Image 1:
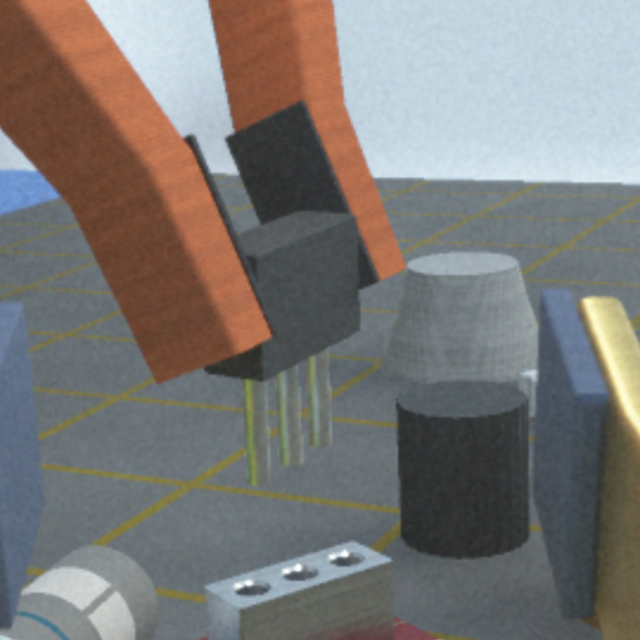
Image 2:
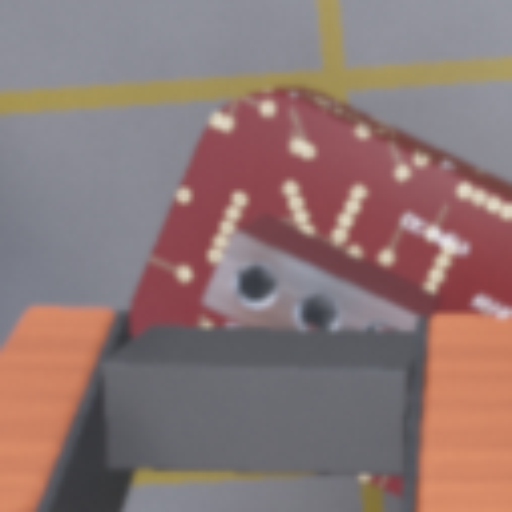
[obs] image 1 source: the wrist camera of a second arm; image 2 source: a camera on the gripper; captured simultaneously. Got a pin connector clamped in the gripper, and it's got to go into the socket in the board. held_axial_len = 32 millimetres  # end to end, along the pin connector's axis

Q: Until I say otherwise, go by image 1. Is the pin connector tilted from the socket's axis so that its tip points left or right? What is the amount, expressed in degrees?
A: 0 degrees
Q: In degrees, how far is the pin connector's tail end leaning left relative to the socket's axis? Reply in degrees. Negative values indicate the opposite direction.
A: 0
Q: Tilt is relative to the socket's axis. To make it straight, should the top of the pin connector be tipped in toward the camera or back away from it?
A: It should be tipped 2 degrees back away from the camera.
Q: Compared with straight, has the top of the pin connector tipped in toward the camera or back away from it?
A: It has tipped 2 degrees in toward the camera.
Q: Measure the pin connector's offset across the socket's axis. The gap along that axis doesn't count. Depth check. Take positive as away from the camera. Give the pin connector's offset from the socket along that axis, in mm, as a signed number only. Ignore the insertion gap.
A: -2
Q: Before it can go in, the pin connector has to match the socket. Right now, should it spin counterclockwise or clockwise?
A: clockwise
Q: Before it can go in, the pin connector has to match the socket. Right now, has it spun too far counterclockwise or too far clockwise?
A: counterclockwise
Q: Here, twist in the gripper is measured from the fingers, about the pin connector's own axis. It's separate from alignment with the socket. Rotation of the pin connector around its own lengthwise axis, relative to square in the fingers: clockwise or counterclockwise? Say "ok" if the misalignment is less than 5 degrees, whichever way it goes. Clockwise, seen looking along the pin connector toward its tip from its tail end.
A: ok
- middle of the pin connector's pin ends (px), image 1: [291, 461]
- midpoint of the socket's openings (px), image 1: [299, 573]
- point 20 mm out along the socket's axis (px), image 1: [292, 437]
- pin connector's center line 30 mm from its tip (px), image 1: [280, 246]
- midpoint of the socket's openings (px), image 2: [317, 313]
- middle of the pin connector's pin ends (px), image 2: [309, 339]
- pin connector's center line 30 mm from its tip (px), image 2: [259, 414]
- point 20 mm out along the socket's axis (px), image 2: [286, 353]
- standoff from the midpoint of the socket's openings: 17 mm
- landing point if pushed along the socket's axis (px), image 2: [333, 307]
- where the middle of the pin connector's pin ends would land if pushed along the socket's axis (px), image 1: [297, 579]
